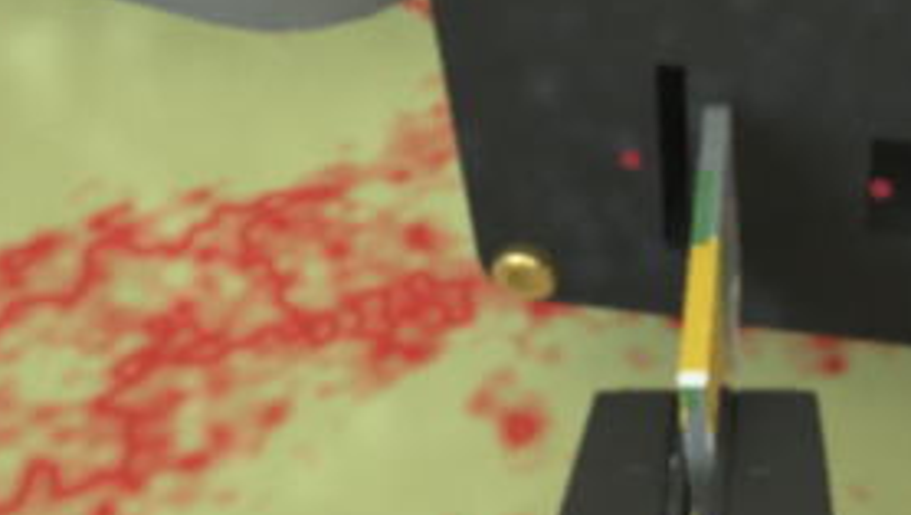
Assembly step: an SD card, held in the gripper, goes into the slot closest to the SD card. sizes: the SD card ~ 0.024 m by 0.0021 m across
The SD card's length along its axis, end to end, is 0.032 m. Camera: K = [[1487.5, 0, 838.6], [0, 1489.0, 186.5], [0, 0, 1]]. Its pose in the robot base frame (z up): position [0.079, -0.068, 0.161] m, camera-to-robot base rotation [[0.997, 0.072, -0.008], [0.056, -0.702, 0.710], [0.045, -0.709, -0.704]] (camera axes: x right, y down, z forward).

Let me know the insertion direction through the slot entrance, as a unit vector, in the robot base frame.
[0.07, 1.00, 0.00]
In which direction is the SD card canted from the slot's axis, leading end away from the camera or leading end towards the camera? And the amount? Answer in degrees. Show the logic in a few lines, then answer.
If it were straight, the SD card would be seen about 46° from end-on
It's seen about 45° from end-on
Its back end leans 46 - 45 = 1° towards the camera, so its leading end points away from the camera
Final answer: 1 degree away
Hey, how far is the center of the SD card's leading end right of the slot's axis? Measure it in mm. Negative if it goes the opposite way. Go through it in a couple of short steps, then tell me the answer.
Leading end at (724, 199), slot at (674, 163)
Gap along the axis ≈ 2.4 mm
Pushed straight in, it lands at (728, 182)
Its miss has a component of 57.0 px right
Scale that way ≈ 10.31 px/mm
Offset = 57.0 / 10.31 = 5.5 mm
Final answer: 5.5
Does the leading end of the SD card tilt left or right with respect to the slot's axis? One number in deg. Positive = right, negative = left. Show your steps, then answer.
Leading end at (724, 199)
30 mm back along its center line: (704, 456)
If it were straight, that would be at (659, 455)
The difference has a component of 42.6 px right
At about 12.17 px/mm, that's 42.6 / 12.17 = 3.5 mm
Its back end leans asin(3.5 / 30) = 7° that way, so its leading end points left
Final answer: -7
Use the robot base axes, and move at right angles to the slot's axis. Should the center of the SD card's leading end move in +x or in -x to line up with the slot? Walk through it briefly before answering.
Move right ≈ -5.5 mm, along [0.98, -0.06, -0.21]
Move away from the camera ≈ -0.6 mm, along [-0.21, 0.01, -0.98]
x: -5.5 × 0.98 + -0.6 × -0.21 = -5.3 mm
Final answer: -x
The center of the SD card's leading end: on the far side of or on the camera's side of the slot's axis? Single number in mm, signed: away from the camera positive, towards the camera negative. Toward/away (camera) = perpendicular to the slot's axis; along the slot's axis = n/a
0.6
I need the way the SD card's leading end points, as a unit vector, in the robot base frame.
[-0.06, 1.00, -0.01]
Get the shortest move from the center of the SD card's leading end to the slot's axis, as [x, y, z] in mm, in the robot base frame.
[-5.3, 0.3, 1.7]
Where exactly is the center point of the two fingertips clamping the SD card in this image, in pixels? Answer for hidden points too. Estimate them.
(708, 410)
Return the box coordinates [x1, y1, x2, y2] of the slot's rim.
[654, 63, 692, 251]
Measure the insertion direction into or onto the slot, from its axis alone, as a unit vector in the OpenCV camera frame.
[0.12, -0.70, 0.71]
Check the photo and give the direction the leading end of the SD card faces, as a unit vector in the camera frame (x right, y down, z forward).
[0.00, -0.70, 0.72]
